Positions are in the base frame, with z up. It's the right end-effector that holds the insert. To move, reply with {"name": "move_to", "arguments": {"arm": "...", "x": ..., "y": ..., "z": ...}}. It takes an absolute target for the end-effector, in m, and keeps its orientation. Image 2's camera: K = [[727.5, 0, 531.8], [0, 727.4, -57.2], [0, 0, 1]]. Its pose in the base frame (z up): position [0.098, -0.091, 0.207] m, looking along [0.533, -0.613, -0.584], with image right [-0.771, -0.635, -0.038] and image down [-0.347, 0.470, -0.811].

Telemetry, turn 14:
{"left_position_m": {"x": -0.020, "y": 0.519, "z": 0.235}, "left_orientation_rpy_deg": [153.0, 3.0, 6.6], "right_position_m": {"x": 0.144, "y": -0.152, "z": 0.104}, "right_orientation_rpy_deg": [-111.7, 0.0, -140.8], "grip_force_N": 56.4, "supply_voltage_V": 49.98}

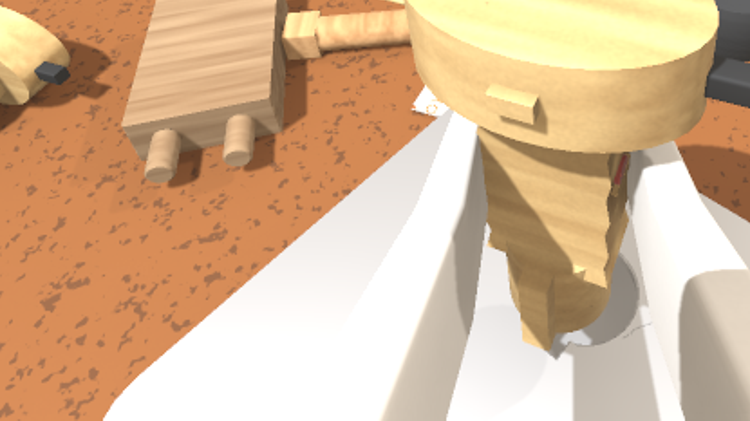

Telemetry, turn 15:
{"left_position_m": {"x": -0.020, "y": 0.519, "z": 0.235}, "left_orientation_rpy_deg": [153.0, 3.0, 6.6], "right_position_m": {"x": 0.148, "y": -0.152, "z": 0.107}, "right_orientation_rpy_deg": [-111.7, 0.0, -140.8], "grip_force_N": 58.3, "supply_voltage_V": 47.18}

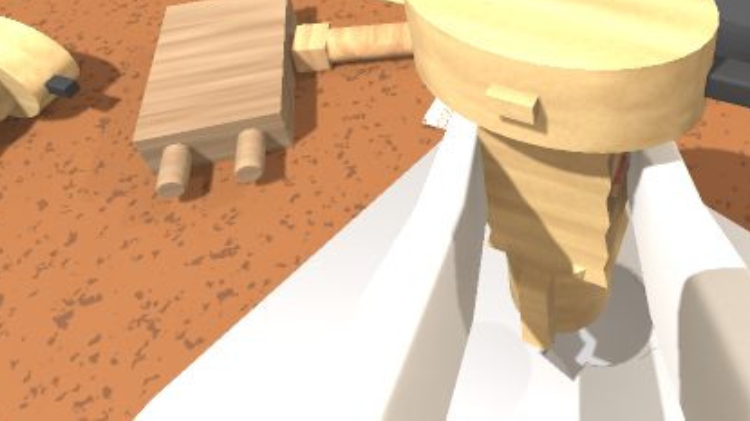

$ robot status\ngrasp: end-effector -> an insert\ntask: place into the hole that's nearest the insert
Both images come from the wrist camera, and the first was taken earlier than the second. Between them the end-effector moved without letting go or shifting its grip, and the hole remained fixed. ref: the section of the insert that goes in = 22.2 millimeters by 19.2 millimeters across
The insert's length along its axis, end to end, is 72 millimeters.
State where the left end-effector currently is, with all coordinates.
{"x": -0.020, "y": 0.519, "z": 0.235}
